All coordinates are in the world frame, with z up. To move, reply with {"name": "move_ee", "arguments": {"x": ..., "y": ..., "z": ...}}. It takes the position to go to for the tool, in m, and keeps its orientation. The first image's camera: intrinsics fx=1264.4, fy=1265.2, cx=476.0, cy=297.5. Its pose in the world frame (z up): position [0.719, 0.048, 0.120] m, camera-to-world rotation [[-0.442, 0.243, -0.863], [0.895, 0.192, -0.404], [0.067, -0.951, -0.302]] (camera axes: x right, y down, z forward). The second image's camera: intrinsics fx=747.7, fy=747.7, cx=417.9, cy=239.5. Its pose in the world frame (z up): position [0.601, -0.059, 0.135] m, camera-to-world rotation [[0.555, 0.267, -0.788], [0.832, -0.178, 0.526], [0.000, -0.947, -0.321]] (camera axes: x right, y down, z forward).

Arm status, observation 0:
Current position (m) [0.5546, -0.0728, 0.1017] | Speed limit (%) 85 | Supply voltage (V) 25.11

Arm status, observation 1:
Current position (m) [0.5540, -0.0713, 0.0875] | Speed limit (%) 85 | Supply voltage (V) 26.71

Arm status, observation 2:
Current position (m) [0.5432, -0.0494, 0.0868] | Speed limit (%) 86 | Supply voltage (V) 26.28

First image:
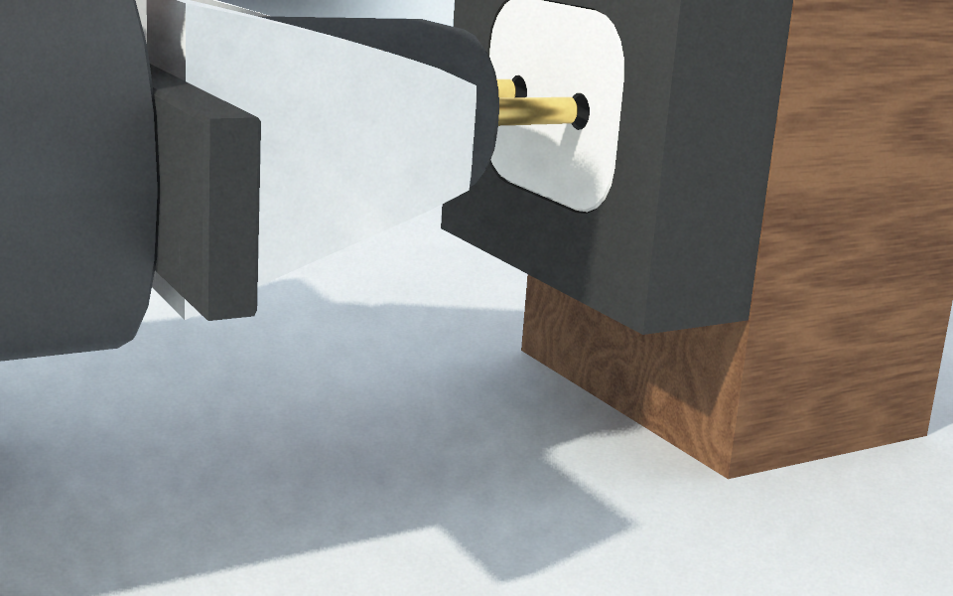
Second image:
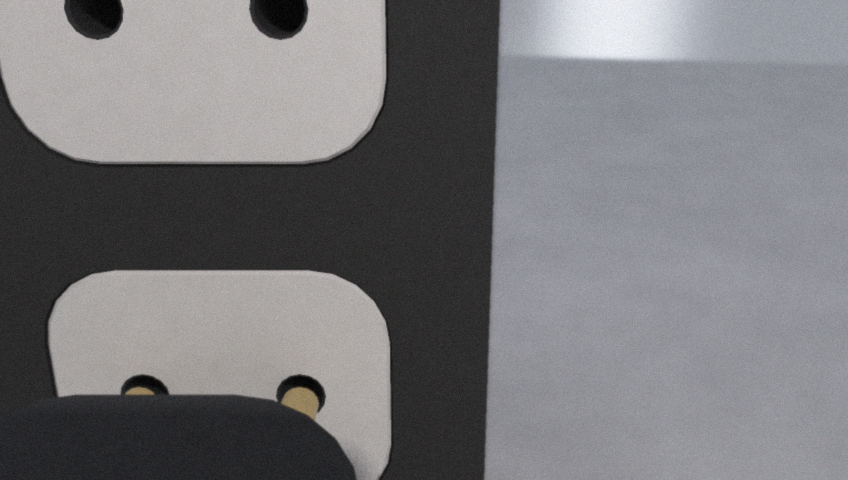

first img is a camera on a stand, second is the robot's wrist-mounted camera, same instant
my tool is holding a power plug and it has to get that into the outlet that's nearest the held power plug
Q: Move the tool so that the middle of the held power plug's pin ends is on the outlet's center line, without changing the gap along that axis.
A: {"name": "move_ee", "arguments": {"x": 0.5431, "y": -0.0496, "z": 0.0865}}
